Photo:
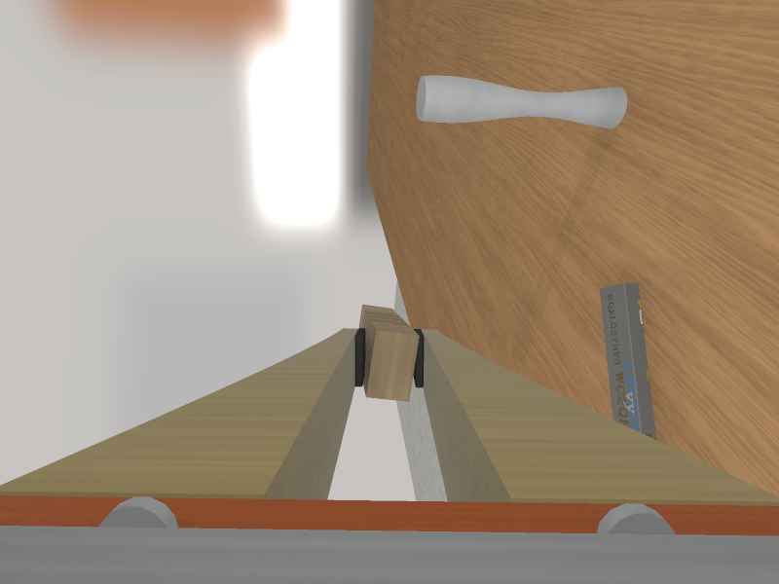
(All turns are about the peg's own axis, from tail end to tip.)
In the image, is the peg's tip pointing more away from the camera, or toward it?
away

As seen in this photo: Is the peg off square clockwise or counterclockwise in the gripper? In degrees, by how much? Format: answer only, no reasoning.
clockwise, 8°

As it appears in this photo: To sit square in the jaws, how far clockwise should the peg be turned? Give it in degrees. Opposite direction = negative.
-8
